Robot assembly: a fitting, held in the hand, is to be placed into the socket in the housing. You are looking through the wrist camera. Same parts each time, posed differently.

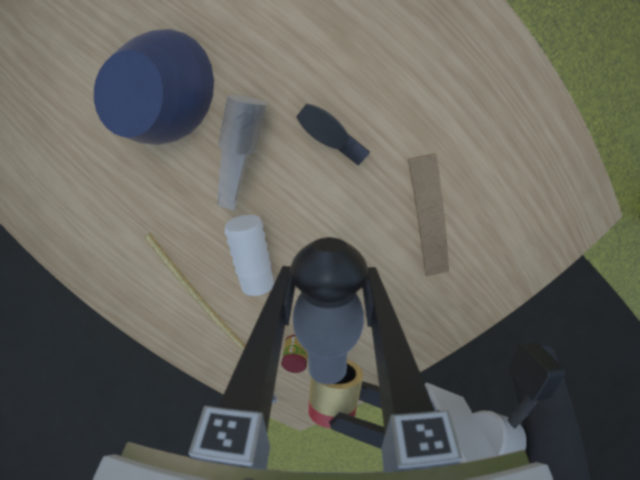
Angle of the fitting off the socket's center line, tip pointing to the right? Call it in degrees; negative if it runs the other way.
3

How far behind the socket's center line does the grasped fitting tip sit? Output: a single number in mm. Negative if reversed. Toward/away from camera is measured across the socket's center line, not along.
-14.0

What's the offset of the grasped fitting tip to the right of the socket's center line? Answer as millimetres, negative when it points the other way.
-6.2

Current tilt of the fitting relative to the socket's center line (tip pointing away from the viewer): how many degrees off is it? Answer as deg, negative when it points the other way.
11
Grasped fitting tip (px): [327, 370]
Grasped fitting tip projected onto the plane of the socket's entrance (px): [325, 384]
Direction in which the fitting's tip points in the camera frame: [0.00, 0.90, 0.43]
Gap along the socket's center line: 11.0 mm

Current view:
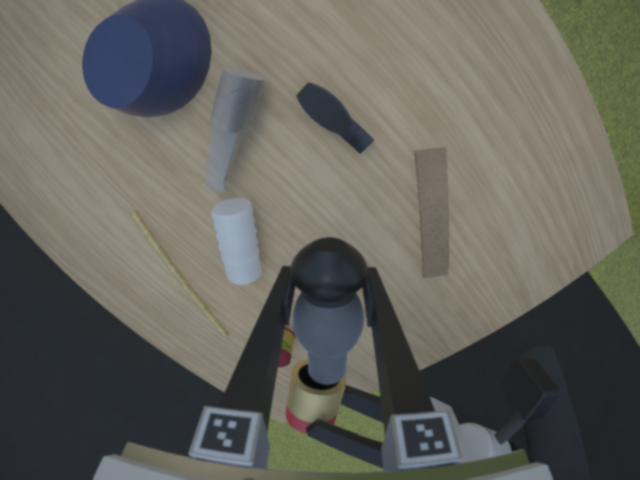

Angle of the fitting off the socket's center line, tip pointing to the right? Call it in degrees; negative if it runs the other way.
7

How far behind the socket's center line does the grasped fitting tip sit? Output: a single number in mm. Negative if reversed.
1.0

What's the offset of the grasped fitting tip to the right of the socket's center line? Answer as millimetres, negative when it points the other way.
4.4

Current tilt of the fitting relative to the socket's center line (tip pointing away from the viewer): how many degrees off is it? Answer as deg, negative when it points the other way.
9
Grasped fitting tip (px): [327, 370]
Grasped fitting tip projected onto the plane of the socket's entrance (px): [326, 376]
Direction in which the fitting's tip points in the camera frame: [0.00, 0.90, 0.43]
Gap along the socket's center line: 4.6 mm

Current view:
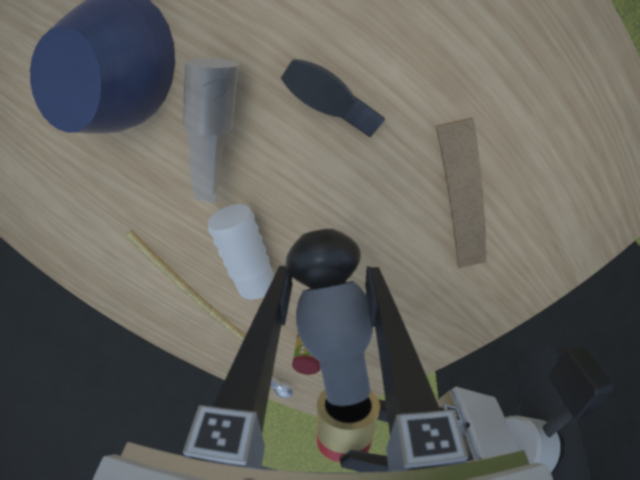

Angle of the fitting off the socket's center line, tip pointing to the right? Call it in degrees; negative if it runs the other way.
15

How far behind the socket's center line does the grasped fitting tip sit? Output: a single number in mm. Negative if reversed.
-3.3

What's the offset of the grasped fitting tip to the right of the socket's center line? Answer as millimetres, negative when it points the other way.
-0.1

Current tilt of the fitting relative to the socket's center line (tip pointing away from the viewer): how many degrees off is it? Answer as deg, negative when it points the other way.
-26
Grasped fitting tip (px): [349, 396]
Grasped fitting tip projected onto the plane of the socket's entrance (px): [347, 409]
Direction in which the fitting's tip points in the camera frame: [0.18, 0.98, -0.08]
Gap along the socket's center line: 11.3 mm

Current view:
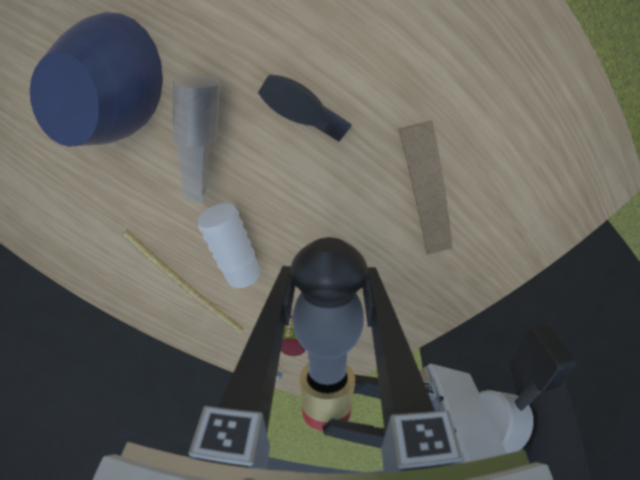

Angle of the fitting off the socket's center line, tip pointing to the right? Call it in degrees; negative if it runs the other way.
0

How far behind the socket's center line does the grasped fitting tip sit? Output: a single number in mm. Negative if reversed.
0.0

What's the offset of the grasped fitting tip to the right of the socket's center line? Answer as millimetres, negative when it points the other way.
0.0

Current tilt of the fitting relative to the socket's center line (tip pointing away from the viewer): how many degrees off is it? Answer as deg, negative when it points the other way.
0
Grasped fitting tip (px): [327, 370]
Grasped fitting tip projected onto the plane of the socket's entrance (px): [327, 377]
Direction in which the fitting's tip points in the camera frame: [0.00, 0.90, 0.43]
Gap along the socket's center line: 6.5 mm

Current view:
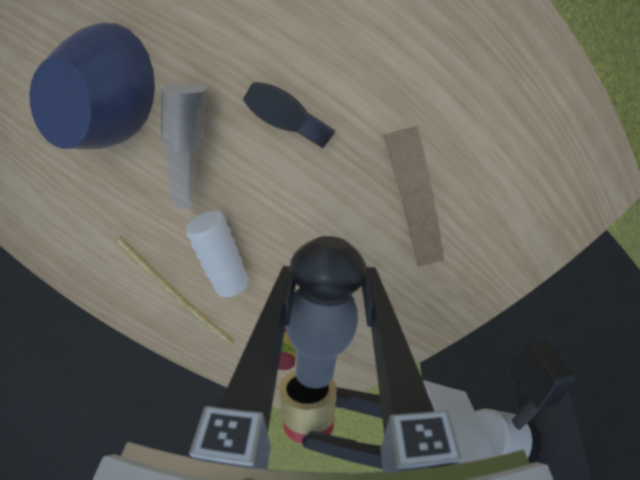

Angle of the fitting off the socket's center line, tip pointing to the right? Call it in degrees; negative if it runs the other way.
-6

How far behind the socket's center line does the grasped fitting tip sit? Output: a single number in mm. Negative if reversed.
4.3

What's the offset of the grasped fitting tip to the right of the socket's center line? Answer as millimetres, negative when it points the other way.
4.2

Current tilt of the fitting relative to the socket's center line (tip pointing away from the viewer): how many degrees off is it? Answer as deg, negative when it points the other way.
0
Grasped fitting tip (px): [314, 374]
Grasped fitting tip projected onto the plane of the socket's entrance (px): [314, 382]
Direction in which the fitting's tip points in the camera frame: [-0.11, 0.92, 0.37]
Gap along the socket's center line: 7.0 mm

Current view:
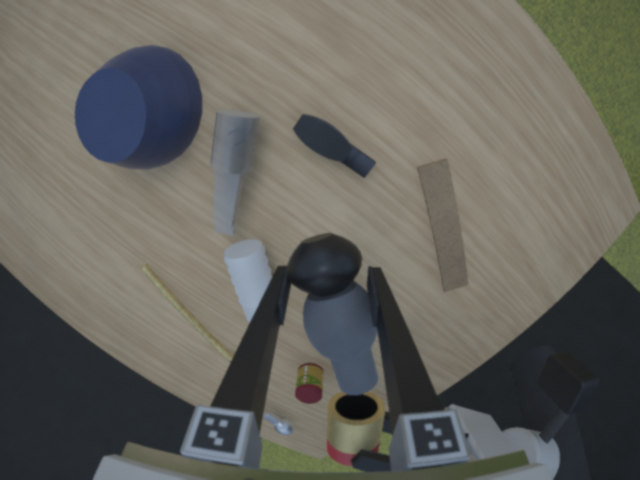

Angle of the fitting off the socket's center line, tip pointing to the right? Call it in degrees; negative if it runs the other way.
16

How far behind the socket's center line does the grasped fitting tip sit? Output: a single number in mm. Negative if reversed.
-1.9

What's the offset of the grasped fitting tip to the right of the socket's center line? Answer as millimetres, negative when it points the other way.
0.4
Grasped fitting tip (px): [359, 382]
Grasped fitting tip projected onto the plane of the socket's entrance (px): [357, 408]
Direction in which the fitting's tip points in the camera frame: [0.27, 0.95, 0.17]
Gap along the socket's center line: 19.5 mm
